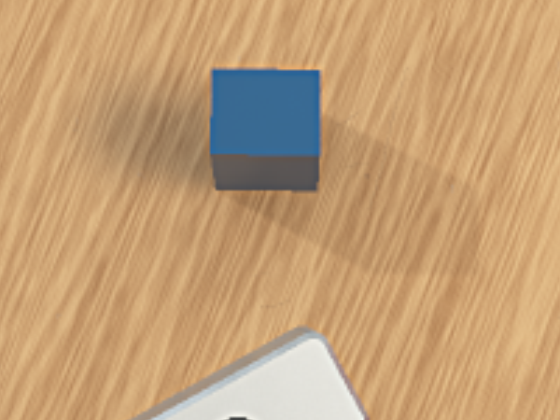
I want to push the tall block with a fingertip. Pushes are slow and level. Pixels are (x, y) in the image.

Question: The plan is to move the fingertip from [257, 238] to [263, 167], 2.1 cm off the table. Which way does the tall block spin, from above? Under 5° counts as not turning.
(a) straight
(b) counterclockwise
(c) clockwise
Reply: a

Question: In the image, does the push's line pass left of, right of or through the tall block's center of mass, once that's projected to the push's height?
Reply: Through it

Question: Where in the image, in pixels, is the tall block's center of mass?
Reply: [266, 131]
